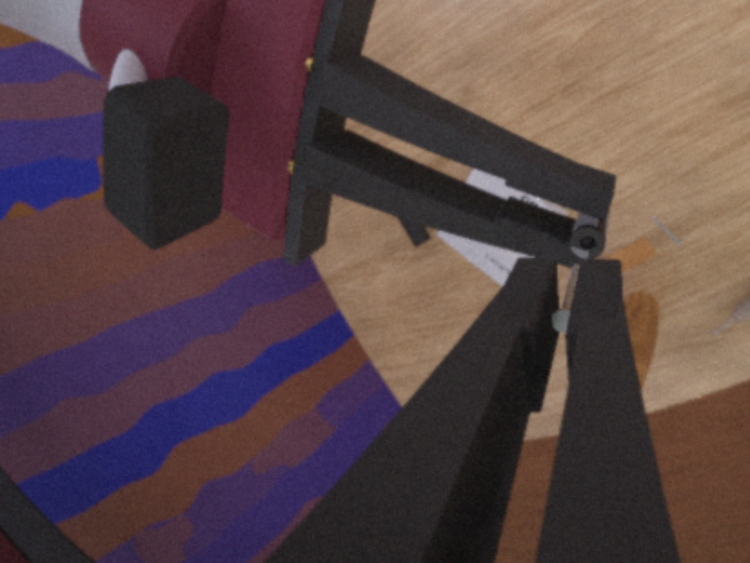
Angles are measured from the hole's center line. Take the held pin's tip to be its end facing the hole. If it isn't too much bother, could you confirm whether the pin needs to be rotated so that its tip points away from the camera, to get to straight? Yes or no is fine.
No
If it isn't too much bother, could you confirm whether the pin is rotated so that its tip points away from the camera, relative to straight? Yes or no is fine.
Yes
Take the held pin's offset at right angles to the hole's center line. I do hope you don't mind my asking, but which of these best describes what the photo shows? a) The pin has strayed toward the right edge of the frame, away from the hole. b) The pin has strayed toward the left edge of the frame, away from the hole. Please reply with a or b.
b
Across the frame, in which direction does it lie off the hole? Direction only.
left
